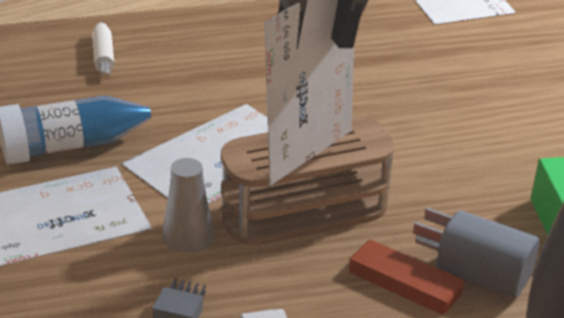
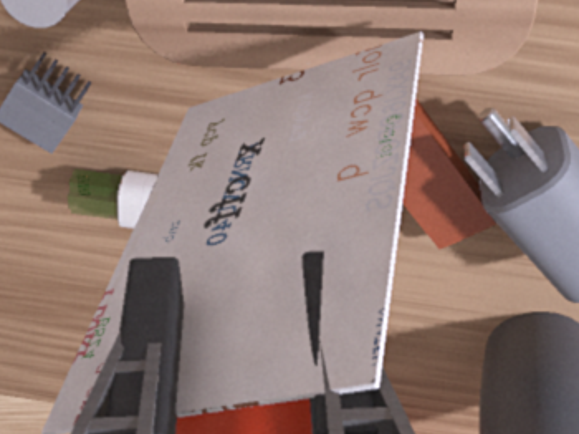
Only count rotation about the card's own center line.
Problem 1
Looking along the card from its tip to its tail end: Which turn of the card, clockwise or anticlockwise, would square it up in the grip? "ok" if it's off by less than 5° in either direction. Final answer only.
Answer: Anticlockwise
